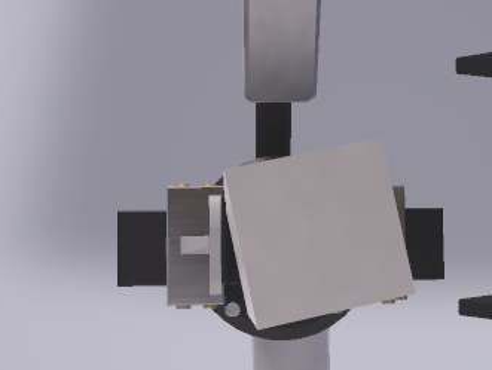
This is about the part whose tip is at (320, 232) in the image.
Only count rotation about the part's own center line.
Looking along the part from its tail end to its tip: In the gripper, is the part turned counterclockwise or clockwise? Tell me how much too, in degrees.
clockwise, 11 deg
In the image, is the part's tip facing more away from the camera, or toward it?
toward
